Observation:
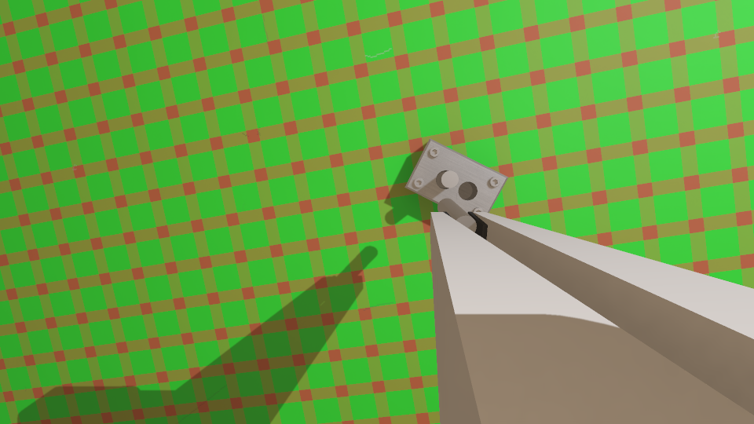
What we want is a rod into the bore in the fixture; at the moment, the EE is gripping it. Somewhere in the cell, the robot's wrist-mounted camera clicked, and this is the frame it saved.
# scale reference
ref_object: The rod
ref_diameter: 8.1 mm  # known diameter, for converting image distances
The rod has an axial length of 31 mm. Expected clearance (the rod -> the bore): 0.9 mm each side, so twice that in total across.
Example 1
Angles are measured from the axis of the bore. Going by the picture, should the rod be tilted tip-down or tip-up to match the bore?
tip-down

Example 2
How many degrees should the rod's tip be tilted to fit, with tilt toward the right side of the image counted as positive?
5°

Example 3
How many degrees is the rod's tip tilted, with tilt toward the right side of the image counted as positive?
-5°

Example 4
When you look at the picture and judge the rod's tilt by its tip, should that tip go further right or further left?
The tip should go further right.

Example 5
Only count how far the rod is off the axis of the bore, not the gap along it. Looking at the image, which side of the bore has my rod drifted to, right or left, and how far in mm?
Left, 14.4 mm

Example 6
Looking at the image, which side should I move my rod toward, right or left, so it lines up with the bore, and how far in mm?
Right, 14.4 mm

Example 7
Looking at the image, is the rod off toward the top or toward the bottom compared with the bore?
It's off toward the bottom of the image.
